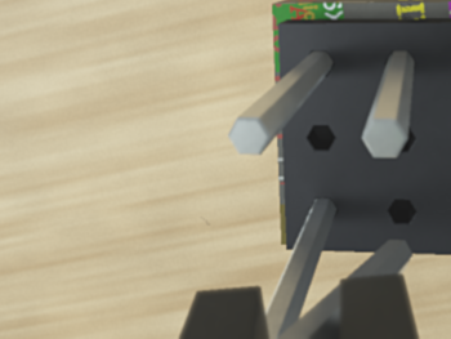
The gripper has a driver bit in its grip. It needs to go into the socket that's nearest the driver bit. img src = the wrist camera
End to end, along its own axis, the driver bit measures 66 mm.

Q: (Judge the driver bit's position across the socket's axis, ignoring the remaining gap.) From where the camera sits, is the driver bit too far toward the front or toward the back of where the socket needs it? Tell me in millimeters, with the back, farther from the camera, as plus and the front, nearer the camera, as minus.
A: -3 mm
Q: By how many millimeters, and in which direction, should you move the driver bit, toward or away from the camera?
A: 3 mm away from the camera
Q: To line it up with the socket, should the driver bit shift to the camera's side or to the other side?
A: the other side
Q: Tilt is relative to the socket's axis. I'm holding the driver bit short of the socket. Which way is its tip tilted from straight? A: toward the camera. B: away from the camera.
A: B
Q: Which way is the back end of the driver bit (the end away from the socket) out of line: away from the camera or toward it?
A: Toward it
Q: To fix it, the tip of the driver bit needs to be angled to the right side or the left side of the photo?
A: It needs to be angled to the left side.
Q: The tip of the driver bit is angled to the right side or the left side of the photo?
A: It is angled to the right side.
